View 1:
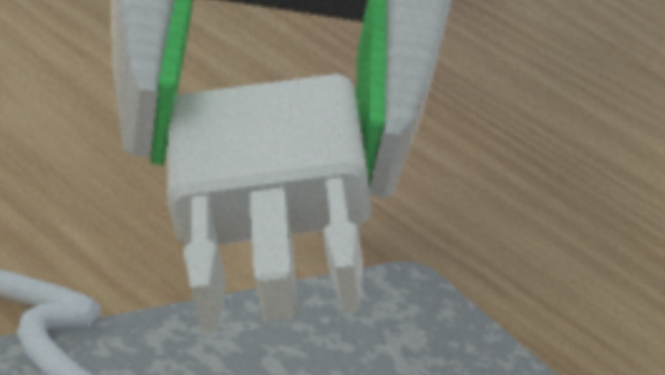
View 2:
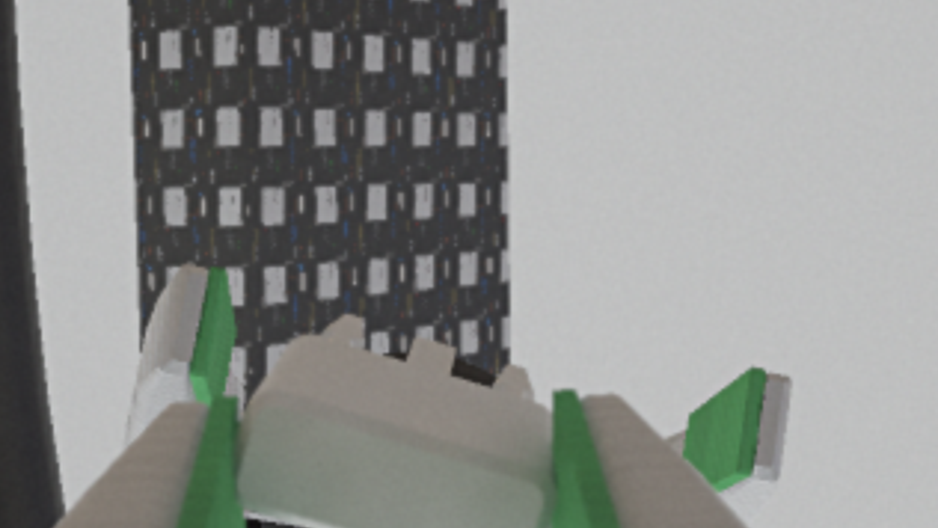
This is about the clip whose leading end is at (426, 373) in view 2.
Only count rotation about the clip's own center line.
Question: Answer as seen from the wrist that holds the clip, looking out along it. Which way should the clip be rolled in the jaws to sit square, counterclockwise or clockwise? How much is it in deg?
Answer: 17 degrees counterclockwise
